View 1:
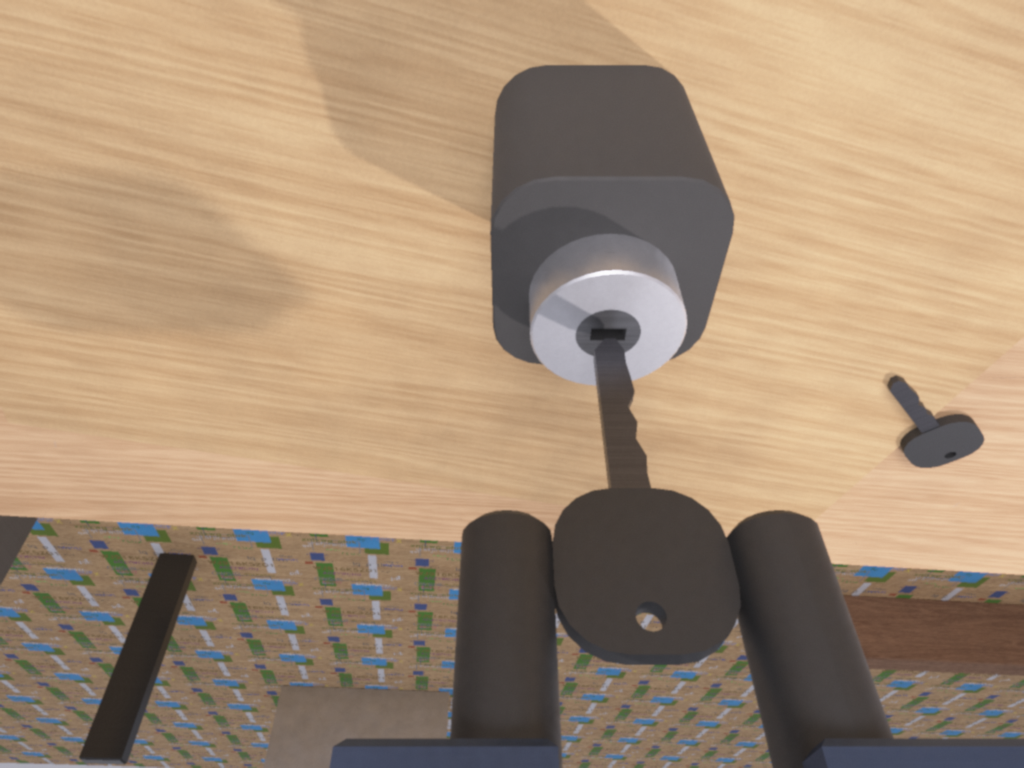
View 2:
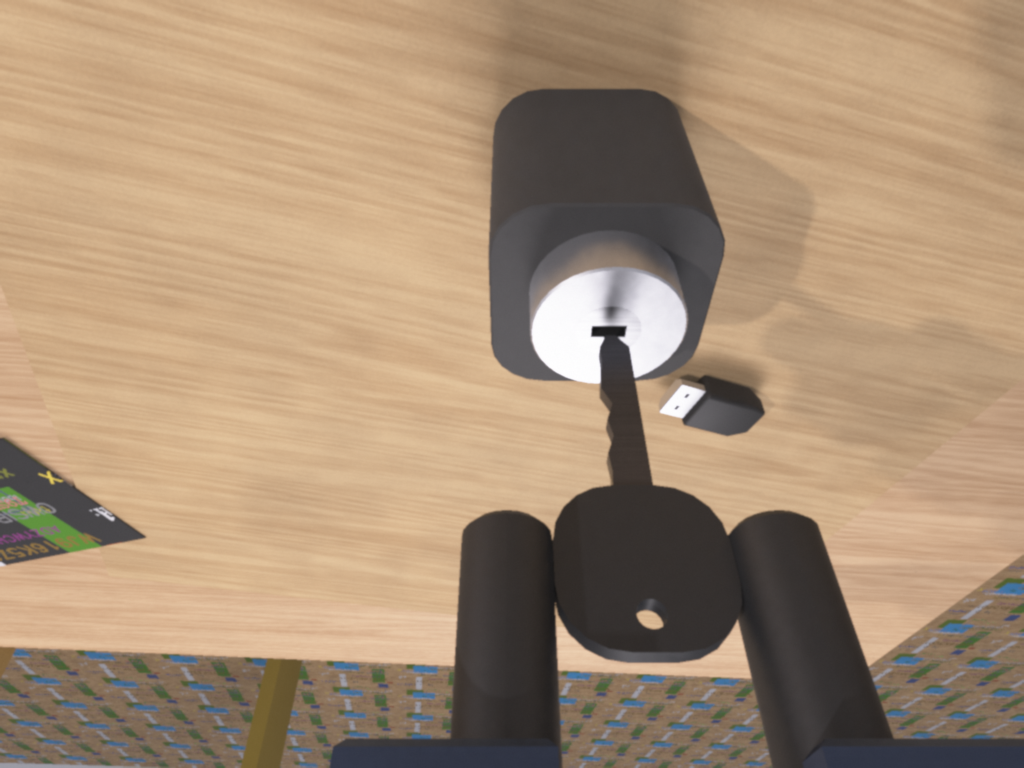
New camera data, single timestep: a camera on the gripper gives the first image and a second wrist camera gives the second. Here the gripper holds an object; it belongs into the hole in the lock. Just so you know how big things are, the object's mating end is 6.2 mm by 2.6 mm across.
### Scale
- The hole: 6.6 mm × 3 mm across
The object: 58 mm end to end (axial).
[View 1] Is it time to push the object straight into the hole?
Yes. It's lined up and straight, so slide it straight in.
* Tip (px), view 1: (609, 343)
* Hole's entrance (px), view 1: (608, 334)
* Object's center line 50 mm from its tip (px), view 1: (646, 601)
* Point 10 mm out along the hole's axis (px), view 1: (613, 372)
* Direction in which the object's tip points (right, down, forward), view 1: [0.00, -0.73, 0.68]
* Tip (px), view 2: (609, 340)
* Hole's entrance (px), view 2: (608, 331)
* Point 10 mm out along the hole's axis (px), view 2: (614, 370)
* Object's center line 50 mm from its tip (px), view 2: (647, 599)
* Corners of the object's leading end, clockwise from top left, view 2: (605, 335), (615, 335), (614, 345), (604, 345)
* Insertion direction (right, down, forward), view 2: [0.00, -0.73, 0.68]
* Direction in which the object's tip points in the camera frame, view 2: [0.00, -0.73, 0.68]
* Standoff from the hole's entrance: 2.4 mm
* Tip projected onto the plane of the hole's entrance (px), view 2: (608, 331)
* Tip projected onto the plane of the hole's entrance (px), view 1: (608, 334)
